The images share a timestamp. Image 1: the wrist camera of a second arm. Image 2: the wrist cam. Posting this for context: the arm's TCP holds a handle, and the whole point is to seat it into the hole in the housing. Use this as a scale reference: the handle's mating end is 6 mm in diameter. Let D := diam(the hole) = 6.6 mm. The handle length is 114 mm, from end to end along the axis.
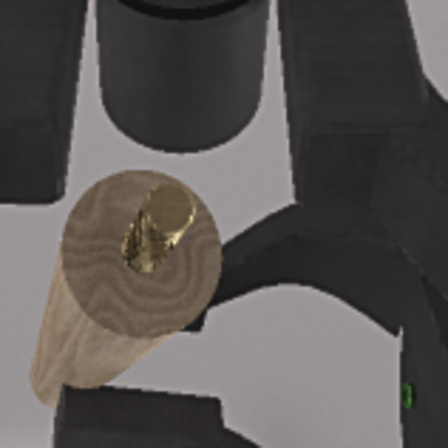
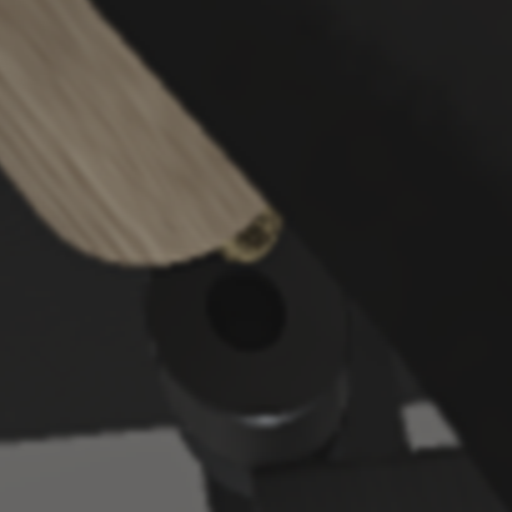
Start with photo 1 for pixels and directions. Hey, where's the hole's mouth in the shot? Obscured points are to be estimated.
x=181, y=87
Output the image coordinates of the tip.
x=170, y=207
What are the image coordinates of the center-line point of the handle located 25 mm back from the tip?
x=134, y=263
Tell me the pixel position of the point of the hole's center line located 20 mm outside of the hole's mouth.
x=179, y=198
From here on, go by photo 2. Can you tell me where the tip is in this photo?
x=242, y=222
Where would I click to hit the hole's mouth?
x=245, y=308
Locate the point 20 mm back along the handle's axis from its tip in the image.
x=143, y=96
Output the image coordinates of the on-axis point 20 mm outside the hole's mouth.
x=237, y=242
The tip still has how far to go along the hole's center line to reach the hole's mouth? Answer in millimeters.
21.1 mm
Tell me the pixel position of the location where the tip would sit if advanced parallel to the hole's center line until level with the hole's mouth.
x=249, y=294
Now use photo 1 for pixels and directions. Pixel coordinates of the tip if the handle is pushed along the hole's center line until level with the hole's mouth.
x=170, y=92
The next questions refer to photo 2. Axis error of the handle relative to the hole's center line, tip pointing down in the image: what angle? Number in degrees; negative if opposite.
+10
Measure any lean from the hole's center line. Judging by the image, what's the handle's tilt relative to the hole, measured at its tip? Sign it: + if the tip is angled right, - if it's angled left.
16°
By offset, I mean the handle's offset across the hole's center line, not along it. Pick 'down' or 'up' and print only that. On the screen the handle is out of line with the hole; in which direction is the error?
up
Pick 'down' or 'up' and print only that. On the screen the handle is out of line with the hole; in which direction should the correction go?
down
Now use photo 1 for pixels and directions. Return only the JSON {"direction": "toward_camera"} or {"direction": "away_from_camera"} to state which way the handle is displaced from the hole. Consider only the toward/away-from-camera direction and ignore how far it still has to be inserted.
{"direction": "toward_camera"}
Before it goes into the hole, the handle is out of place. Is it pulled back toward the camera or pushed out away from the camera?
Pulled back
